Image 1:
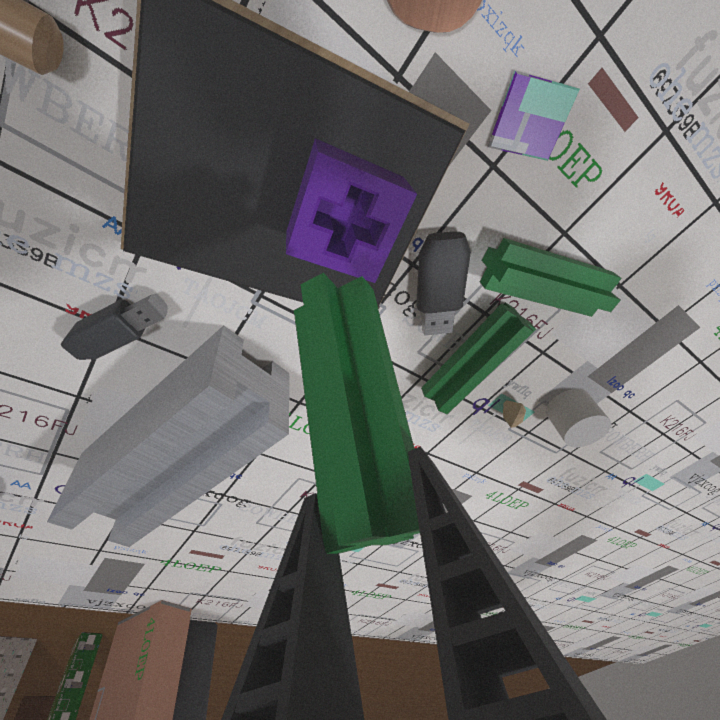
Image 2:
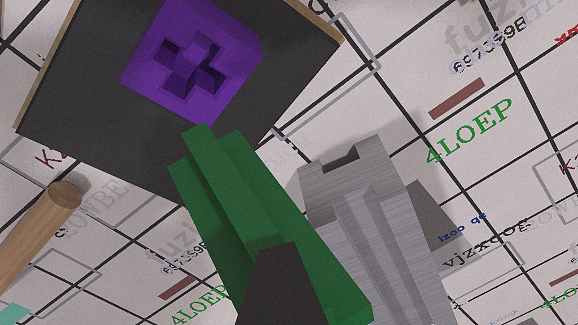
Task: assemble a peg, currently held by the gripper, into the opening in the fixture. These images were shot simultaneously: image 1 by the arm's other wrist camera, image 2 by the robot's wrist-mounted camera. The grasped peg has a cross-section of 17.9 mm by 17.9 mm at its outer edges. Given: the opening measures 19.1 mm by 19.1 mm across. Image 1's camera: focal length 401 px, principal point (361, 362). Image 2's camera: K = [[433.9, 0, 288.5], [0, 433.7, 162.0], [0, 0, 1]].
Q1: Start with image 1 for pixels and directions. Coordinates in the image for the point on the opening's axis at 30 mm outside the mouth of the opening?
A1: (365, 274)
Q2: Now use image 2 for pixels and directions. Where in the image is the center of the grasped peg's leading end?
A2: (207, 156)
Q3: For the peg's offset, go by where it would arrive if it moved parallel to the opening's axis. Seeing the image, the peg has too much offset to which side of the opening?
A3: The right
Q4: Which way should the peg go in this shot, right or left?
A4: It should go left.
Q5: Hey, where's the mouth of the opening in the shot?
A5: (190, 69)
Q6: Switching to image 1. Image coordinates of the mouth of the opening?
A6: (349, 224)
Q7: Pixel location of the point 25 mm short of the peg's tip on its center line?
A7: (352, 398)
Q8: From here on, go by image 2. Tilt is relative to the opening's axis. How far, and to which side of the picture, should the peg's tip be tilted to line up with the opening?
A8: 21° to the right
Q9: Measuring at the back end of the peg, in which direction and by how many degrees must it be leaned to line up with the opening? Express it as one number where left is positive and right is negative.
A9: +21°
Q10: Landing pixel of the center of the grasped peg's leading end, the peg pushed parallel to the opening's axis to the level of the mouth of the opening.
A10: (210, 96)
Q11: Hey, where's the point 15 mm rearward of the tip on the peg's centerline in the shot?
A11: (231, 195)
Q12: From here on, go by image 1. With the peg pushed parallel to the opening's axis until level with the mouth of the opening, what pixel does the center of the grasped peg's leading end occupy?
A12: (325, 248)
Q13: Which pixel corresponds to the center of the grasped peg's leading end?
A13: (333, 300)
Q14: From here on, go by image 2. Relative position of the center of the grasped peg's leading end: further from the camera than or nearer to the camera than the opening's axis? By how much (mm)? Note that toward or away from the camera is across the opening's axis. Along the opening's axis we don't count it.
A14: 7 mm further
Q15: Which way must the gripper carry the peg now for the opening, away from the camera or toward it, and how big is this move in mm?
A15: Toward the camera, 7 mm.
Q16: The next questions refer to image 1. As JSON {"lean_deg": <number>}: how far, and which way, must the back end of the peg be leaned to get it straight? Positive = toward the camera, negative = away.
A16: {"lean_deg": 21}
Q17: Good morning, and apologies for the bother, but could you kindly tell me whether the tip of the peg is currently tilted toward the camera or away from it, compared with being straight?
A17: Toward
